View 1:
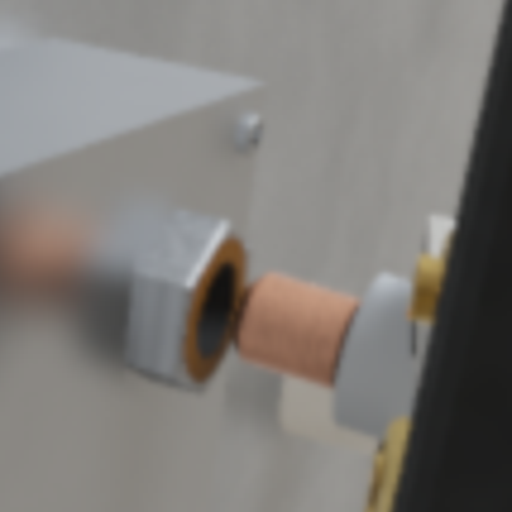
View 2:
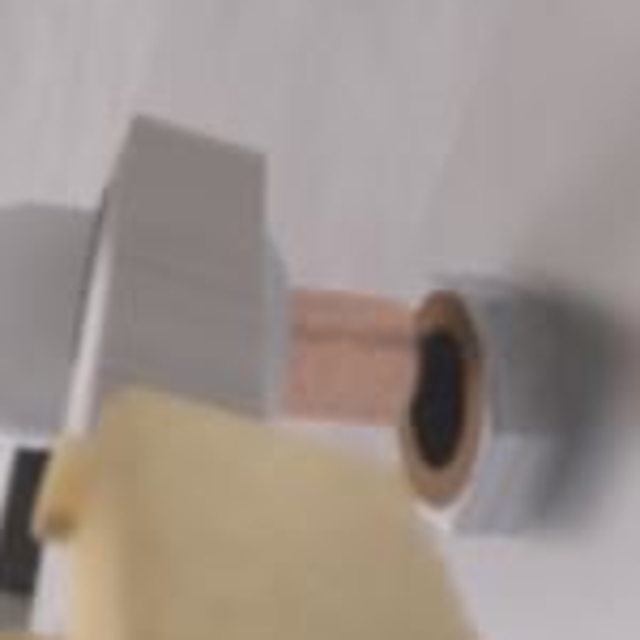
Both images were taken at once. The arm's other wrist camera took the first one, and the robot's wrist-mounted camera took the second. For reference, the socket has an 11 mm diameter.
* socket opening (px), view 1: (216, 309)
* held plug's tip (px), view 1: (245, 313)
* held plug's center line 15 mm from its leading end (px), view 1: (370, 352)
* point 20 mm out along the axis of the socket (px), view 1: (389, 352)
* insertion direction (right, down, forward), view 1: [-0.95, -0.21, 0.21]
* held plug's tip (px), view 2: (404, 364)
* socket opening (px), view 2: (438, 397)
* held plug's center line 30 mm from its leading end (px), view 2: (49, 324)
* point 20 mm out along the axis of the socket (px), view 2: (201, 383)
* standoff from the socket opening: 2.4 mm
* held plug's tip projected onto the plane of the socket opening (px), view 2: (430, 366)
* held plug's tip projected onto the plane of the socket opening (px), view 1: (225, 308)
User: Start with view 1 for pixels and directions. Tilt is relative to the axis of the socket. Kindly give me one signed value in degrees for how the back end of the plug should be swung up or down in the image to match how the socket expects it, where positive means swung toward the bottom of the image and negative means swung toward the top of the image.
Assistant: -4°
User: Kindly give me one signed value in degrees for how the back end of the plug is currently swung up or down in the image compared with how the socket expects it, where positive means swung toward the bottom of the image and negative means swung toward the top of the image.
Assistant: +4°
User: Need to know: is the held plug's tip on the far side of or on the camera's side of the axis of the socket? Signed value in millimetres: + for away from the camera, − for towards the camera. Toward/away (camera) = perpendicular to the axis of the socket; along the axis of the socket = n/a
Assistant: 2.8
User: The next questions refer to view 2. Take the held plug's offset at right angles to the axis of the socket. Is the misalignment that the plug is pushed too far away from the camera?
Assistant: Yes
